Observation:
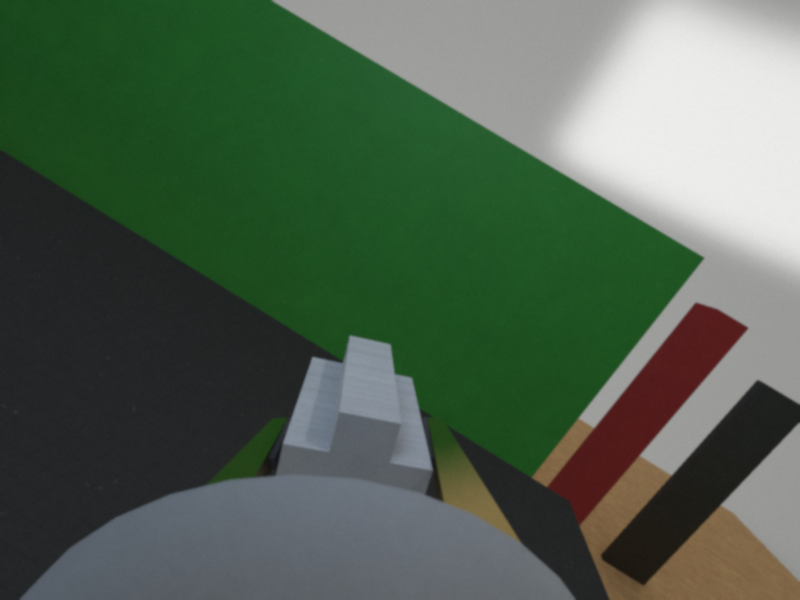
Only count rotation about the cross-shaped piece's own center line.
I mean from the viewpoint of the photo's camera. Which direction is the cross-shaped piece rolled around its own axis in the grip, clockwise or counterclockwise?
clockwise
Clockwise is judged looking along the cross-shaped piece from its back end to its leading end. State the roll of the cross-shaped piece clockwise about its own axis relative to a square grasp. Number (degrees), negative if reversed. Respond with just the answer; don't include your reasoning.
14.3
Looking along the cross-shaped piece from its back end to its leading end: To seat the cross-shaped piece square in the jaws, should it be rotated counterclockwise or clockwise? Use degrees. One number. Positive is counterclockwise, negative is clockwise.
14.3
